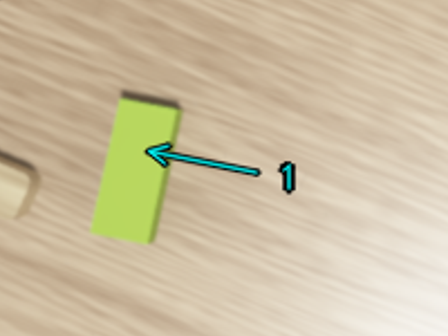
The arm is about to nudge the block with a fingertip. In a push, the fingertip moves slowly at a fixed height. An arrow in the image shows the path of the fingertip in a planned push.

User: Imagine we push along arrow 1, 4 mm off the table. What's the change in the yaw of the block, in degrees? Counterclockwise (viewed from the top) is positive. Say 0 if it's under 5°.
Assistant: 30
